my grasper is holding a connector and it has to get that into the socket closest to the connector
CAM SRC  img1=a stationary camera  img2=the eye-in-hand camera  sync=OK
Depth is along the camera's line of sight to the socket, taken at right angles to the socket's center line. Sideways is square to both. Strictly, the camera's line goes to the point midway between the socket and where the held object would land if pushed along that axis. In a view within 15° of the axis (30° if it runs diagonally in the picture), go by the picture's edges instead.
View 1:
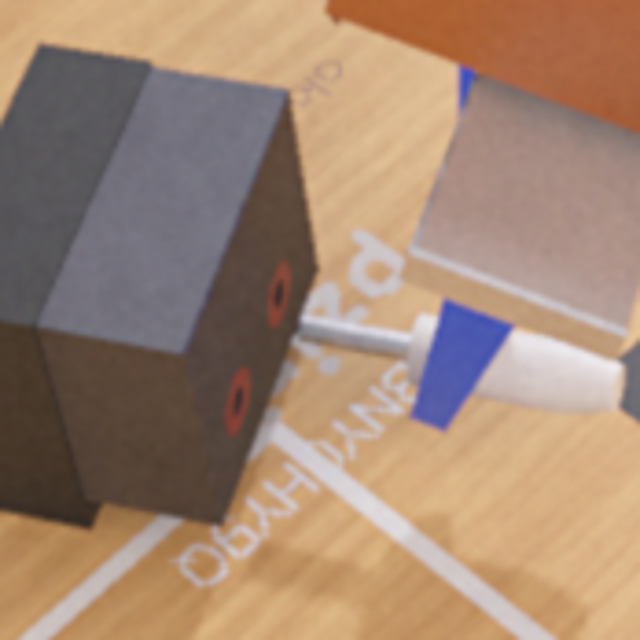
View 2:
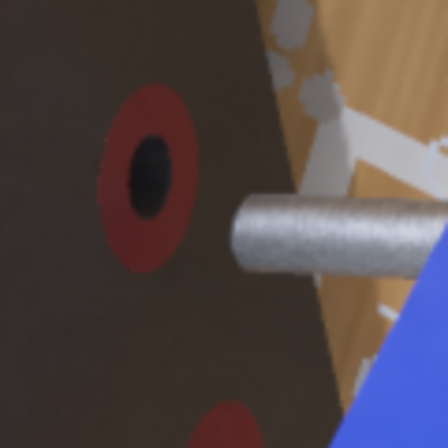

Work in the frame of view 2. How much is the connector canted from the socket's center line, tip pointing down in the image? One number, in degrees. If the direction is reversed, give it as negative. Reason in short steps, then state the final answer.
Tip at (243, 231)
10 mm back along its center line: (403, 238)
If it were straight, that would be at (404, 233)
The difference has a component of 5.5 px down in the image
At about 20.03 px/mm, that's 5.5 / 20.03 = 0.3 mm
Its tail end leans asin(0.3 / 10) = 2° that way, so its tip points up in the image
Answer: -2
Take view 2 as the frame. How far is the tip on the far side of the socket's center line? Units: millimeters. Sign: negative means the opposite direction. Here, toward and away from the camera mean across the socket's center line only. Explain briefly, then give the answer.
View 2: tip at (243, 231), socket at (149, 177)
View 1: tip at (299, 327), socket at (278, 294)
Let g be the gap along the axis, d the offset away from view 2's camera, and s the offset downward in view 2
s ≈ 2.8 mm
In view 2 it looks 5.3 mm out along the axis: 0.84 g + 0.54 d - 0.01 s = 5.3
In view 1 it looks 4.1 mm across the axis (down is positive): 0.91 d + 0.41 s = 4.1
Solving: g = 4.3 mm, d = 3.2 mm
Answer: 3.2
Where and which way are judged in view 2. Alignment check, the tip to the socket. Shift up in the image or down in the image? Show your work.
Tip at (243, 231), socket at (149, 177)
Gap along the axis ≈ 4.3 mm
Pushed straight in, it lands at (177, 230)
Its miss has a component of 53.8 px down in the image
Scale that way ≈ 19.33 px/mm
Offset = 53.8 / 19.33 = 2.8 mm
Answer: up
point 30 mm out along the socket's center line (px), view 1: (476, 330)
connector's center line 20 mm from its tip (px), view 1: (430, 352)
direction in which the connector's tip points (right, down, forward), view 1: [-0.94, -0.14, 0.30]
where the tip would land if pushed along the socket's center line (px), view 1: (271, 322)
